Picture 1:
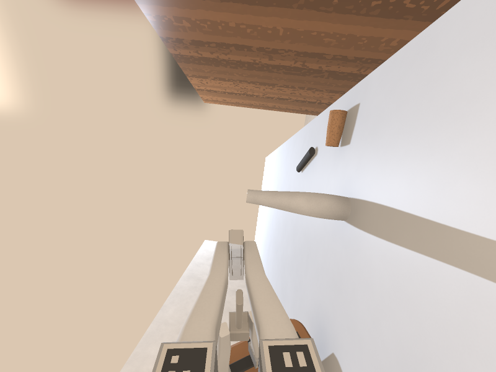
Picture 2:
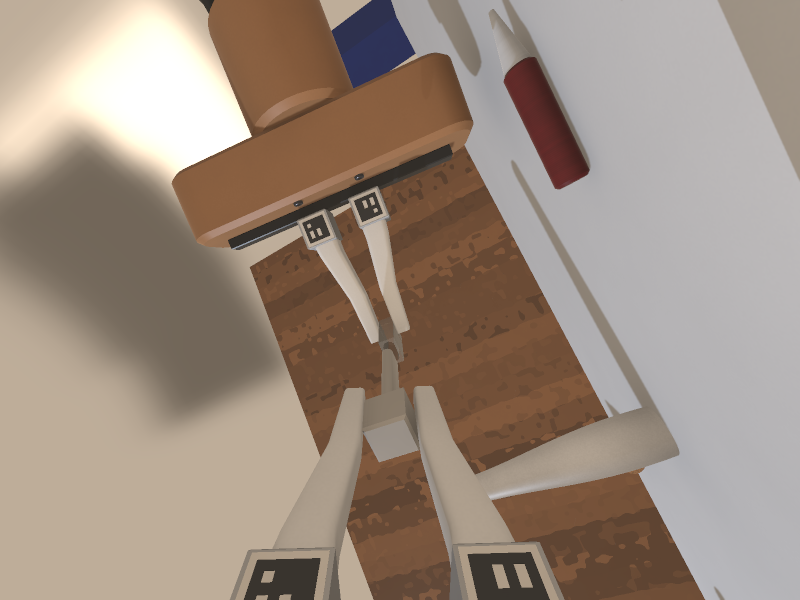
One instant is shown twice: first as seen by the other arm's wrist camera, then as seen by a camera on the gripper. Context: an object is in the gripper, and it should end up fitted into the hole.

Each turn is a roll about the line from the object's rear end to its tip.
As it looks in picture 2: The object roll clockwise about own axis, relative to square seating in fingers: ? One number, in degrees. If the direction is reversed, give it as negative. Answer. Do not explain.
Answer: -20
